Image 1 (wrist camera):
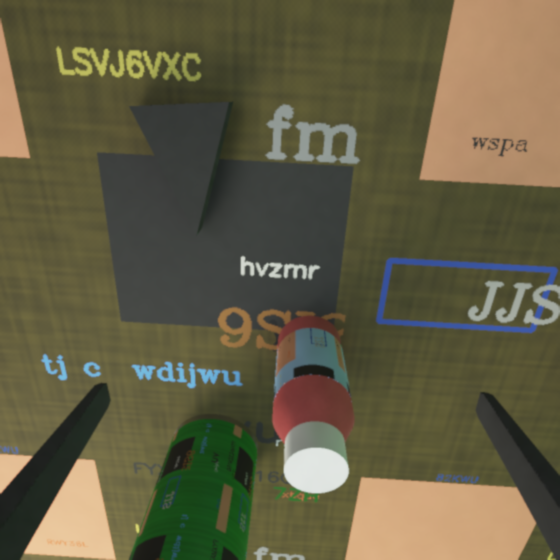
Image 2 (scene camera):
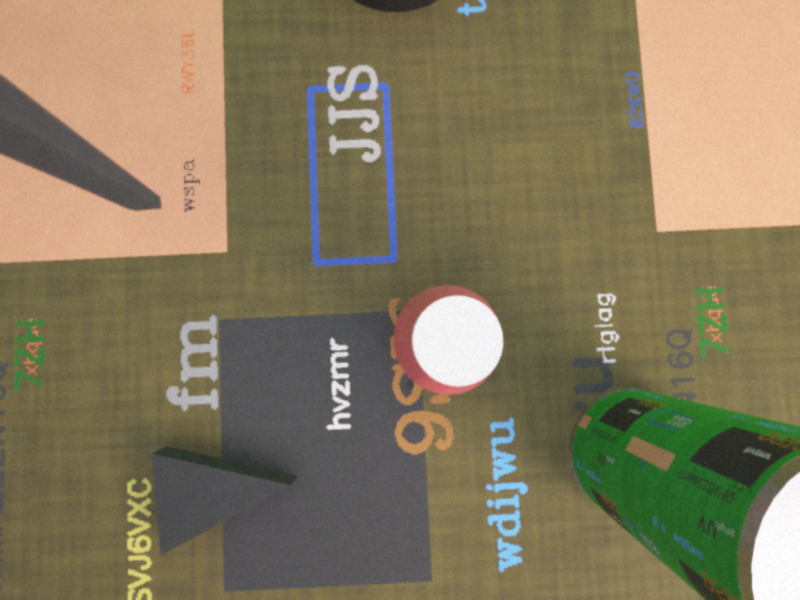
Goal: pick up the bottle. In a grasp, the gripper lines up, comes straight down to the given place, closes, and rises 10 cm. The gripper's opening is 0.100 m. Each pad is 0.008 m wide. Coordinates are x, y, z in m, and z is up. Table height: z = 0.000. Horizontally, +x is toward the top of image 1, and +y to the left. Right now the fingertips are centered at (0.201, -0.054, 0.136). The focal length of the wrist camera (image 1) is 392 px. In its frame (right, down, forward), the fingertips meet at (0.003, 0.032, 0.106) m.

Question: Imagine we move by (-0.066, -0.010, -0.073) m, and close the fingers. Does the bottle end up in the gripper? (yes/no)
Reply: yes

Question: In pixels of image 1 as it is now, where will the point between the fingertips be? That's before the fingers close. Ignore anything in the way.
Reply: (309, 399)

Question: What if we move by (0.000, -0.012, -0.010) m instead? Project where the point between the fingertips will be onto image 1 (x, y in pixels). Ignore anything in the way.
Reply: (330, 374)

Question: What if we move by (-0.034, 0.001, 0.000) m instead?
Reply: (286, 482)

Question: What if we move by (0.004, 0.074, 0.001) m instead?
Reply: (18, 382)

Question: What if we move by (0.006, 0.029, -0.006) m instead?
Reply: (186, 363)

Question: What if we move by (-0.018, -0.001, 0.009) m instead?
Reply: (294, 470)

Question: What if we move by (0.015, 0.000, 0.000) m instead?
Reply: (291, 349)

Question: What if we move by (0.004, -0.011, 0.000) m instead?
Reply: (330, 385)
